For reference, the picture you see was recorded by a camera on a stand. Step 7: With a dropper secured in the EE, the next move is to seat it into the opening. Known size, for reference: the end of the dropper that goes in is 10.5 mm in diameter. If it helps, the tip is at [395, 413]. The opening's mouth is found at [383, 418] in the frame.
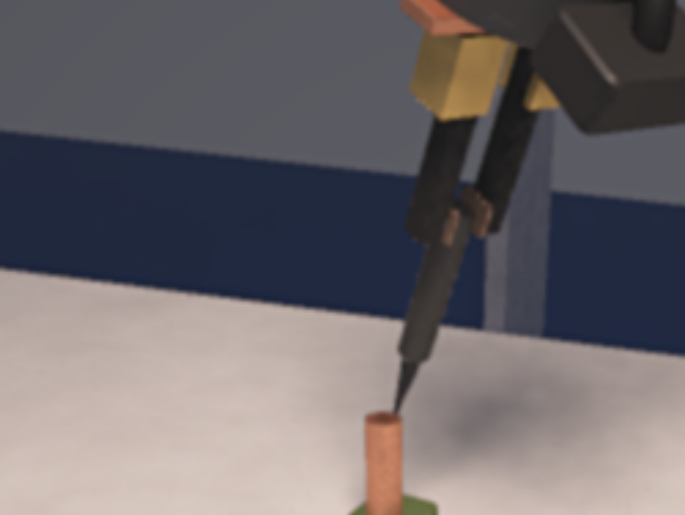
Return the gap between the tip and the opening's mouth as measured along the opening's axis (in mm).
0.5 mm
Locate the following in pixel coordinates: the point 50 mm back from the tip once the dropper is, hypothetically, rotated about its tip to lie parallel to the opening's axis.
[395, 311]
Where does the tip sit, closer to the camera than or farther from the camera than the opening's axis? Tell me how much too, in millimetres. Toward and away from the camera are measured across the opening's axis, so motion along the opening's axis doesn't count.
Can't tell exactly from this view: somewhere between 3.0 mm closer and 11.0 mm farther. I'd look again from closer, or from another side.
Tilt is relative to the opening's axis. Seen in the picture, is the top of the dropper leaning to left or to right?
right
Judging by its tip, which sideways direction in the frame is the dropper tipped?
Left
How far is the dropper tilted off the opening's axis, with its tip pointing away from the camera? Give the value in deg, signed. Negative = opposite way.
17.7
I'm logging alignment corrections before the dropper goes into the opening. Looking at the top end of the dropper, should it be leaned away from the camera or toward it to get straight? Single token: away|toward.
away
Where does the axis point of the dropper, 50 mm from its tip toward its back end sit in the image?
[420, 330]
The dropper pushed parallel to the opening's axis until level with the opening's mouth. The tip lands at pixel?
[395, 414]
